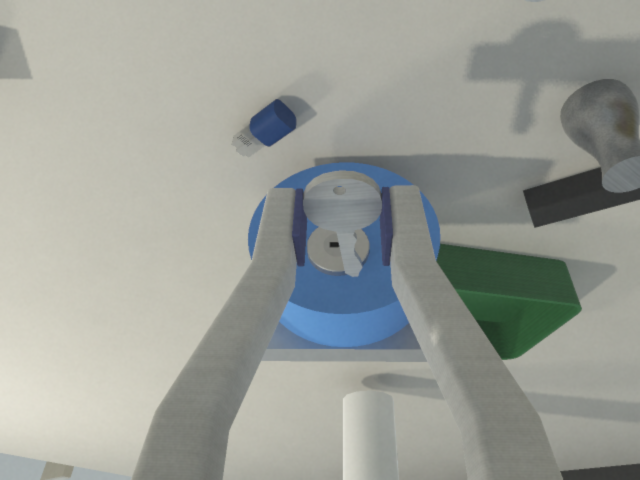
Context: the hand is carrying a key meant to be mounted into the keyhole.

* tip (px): (355, 274)
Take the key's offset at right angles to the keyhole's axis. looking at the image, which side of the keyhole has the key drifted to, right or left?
right
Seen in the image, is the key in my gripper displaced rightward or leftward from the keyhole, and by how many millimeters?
Rightward, 7.0 mm
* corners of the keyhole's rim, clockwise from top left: (329, 242), (346, 242), (346, 247), (329, 247)
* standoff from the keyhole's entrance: 14.6 mm
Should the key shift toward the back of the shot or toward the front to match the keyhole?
Toward the back
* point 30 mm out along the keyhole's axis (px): (335, 200)
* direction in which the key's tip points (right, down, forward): [0.16, 0.60, 0.78]
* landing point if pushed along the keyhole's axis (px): (355, 292)
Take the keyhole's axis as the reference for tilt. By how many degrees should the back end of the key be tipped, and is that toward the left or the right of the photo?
6°, toward the right.
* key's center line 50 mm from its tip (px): (339, 185)
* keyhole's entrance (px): (337, 244)
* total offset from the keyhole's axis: 26.4 mm
